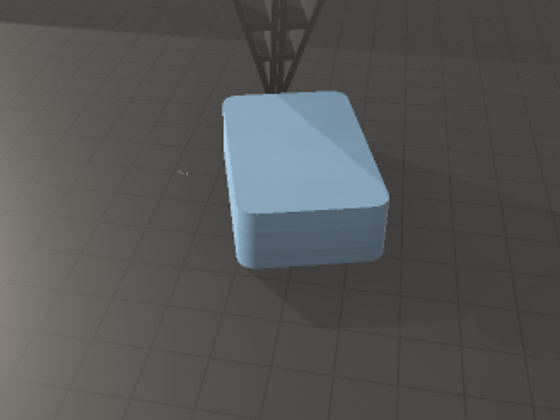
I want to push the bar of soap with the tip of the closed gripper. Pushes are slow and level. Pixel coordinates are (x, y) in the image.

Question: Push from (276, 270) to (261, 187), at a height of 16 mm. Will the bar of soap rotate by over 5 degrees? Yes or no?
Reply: Yes
